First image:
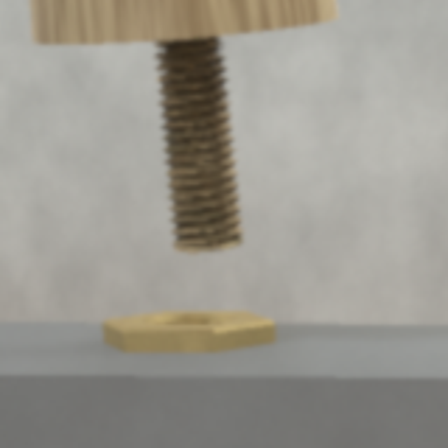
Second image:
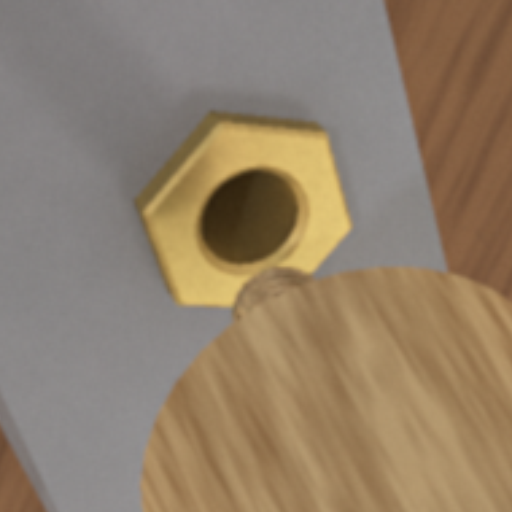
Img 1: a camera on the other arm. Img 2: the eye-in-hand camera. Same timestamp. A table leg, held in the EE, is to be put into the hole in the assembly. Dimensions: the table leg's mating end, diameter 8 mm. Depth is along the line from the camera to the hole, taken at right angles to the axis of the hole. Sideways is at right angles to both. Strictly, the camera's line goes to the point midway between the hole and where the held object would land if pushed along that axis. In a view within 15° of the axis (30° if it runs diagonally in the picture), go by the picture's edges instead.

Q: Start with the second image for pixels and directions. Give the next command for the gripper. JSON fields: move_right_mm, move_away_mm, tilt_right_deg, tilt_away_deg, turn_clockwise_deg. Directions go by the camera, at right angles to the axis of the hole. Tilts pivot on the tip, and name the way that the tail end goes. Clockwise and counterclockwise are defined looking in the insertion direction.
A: {"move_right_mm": 2.9, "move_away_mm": -2.0, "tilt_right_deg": 5, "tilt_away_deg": 5, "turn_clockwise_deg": 0}
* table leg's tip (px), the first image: (209, 245)
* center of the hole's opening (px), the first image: (189, 319)
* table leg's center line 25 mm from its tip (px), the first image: (186, 18)
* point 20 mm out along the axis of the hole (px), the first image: (187, 139)
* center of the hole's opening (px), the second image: (253, 222)
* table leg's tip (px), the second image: (277, 306)
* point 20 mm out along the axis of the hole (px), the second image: (351, 339)
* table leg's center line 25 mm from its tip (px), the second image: (367, 473)
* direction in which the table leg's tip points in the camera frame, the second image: [-0.37, -0.57, 0.73]
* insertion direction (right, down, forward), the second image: [-0.49, -0.57, 0.66]
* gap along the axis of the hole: 8.4 mm
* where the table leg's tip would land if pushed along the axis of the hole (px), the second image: (239, 259)
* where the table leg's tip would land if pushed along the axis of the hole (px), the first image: (209, 321)
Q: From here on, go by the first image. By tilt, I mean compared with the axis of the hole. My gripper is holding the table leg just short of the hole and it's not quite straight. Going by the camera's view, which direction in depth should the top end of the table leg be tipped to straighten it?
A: Away from the camera
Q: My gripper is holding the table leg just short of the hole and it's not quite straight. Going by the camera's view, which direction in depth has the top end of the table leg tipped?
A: Toward the camera
